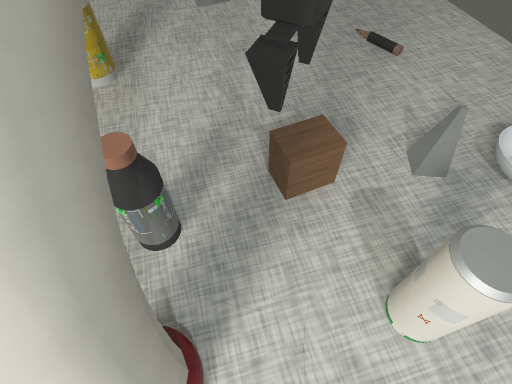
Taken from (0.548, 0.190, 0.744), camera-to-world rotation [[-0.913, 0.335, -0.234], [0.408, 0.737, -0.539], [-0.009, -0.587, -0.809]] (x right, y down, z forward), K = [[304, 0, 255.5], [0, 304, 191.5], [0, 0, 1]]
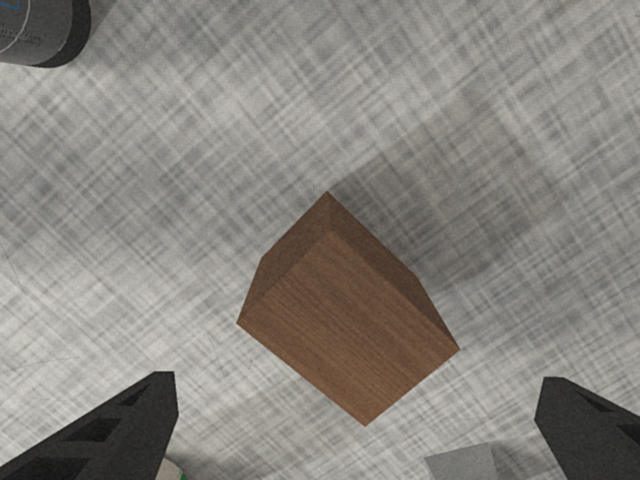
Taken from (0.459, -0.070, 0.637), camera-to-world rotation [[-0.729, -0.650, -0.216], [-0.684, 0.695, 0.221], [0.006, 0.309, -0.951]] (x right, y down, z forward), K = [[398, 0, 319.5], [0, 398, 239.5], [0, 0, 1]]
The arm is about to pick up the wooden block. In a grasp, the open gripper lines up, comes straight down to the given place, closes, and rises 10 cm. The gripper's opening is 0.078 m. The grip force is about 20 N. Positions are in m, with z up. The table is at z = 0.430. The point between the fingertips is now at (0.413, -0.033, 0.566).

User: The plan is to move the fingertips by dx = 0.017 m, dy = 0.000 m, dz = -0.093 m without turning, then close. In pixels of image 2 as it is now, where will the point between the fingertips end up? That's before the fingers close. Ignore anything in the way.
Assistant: (309, 225)

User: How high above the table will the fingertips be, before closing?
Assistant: 0.043 m

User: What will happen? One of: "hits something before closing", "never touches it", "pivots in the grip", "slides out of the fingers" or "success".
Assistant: slides out of the fingers

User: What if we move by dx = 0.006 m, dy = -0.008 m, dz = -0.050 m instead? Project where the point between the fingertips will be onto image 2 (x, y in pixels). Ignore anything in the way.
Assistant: (347, 267)

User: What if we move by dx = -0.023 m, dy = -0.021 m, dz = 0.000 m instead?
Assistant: (504, 396)

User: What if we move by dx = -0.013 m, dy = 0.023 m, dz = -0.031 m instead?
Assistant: (325, 398)

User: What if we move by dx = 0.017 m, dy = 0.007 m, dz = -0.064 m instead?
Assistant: (293, 261)

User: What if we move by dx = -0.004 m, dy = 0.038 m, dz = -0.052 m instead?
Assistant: (277, 368)

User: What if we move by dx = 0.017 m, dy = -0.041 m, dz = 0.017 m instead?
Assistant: (490, 238)

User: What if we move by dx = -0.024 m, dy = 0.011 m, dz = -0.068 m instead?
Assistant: (365, 330)
